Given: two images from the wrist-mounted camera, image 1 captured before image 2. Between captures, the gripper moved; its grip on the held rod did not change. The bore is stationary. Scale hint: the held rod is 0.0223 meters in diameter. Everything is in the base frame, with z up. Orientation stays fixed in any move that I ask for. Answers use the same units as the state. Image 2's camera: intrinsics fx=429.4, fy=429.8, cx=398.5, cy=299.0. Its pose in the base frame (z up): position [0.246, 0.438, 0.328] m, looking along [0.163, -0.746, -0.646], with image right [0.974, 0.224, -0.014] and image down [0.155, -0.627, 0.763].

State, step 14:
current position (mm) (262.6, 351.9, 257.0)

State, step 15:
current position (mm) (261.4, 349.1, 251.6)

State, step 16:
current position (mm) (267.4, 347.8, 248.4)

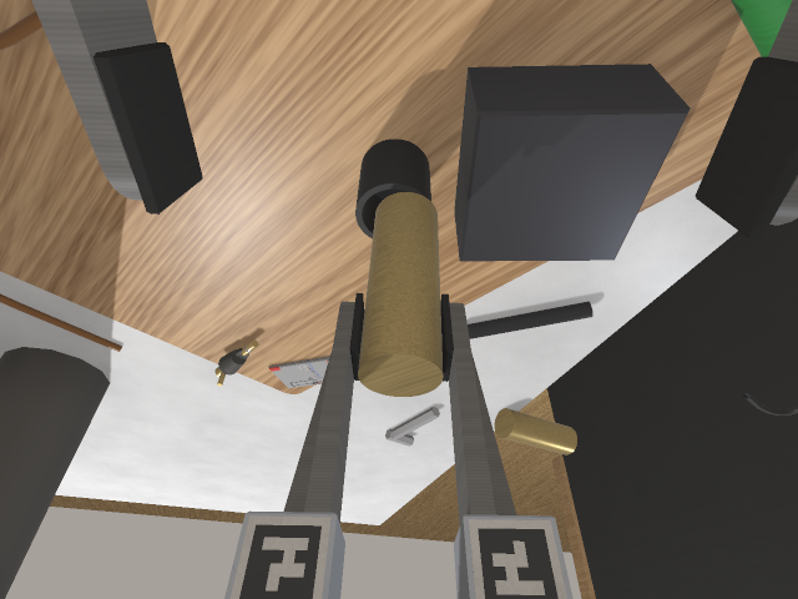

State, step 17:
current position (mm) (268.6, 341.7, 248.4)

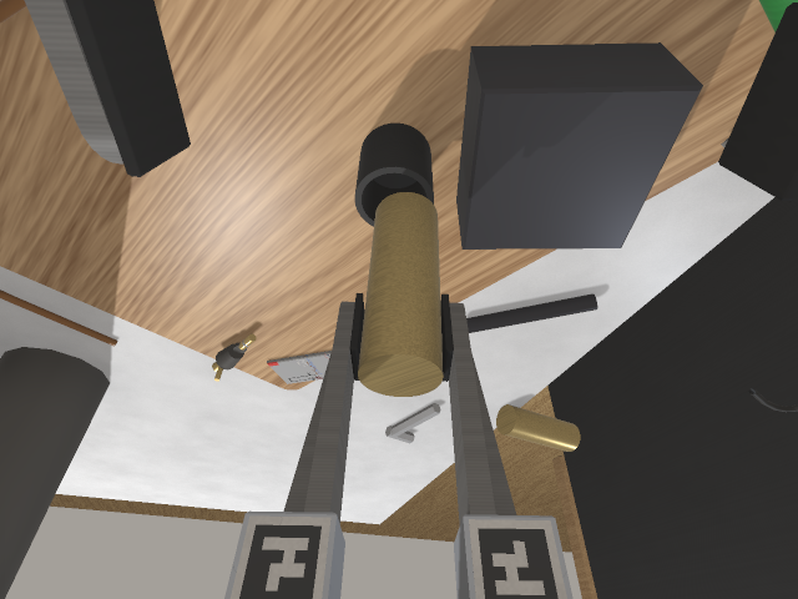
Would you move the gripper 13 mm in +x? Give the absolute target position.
(281.6, 341.7, 248.4)
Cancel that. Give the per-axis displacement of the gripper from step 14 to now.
(6.0, -10.2, -8.6)
